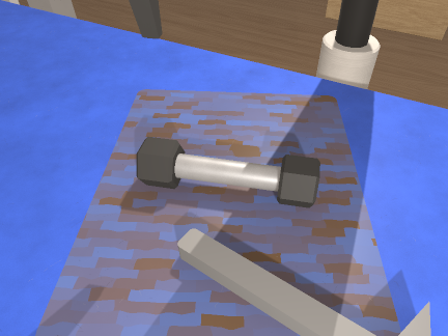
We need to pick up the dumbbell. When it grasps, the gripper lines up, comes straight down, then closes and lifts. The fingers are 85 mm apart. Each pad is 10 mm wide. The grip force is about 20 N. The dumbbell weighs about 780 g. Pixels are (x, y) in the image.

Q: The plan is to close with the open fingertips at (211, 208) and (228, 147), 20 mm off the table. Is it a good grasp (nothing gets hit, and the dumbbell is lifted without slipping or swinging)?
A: Yes.
